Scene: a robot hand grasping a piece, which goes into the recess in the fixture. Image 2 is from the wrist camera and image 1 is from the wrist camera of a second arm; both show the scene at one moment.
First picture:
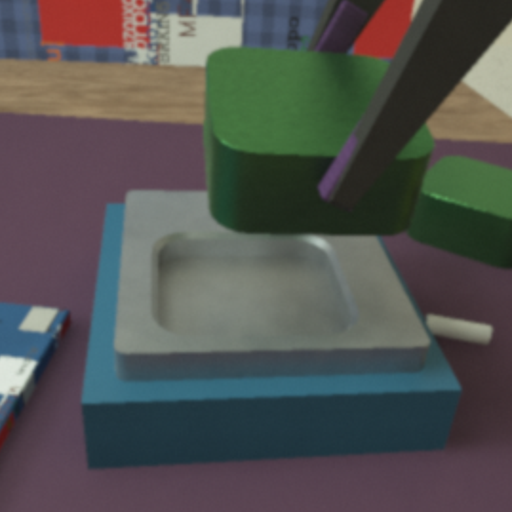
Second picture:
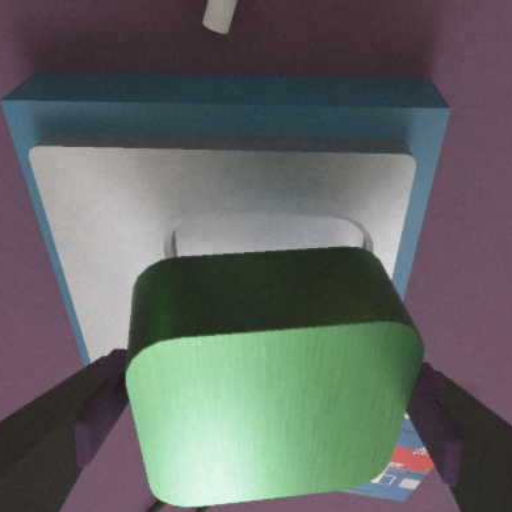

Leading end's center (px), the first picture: [303, 175]
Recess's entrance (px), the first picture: [251, 278]
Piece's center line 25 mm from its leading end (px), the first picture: [315, 99]
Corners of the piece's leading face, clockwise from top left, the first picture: [202, 120], [377, 128], [420, 237], [210, 234]
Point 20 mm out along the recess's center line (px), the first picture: [254, 223]
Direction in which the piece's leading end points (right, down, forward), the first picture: [-0.13, 0.71, 0.69]
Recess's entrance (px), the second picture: [266, 299]
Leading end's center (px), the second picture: [260, 347]
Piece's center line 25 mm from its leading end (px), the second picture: [275, 426]
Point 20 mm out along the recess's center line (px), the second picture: [264, 341]
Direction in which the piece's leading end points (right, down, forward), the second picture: [-0.12, -0.65, 0.75]
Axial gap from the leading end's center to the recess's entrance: 36.5 mm
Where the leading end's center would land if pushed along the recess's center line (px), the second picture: [265, 264]
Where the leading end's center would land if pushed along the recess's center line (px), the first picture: [292, 277]

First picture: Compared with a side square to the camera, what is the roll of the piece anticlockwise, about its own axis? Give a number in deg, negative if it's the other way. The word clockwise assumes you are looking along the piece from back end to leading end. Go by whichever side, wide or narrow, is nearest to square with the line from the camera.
+13

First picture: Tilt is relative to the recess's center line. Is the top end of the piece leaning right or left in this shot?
Right.

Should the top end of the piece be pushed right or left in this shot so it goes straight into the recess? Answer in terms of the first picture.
Left.

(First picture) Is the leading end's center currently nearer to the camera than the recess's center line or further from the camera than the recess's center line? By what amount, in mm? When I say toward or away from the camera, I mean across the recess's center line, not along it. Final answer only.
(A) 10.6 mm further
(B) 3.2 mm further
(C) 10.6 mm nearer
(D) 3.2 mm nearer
B

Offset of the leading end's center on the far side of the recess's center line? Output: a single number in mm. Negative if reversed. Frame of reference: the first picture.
+3.2

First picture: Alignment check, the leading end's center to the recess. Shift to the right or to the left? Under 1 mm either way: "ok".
Left

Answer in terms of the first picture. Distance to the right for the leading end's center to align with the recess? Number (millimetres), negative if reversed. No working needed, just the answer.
-13.7

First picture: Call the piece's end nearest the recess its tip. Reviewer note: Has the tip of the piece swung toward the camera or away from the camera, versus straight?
The tip has swung 10° away from the camera.

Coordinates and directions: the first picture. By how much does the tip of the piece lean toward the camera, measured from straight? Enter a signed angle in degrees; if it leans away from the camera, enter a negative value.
-10°
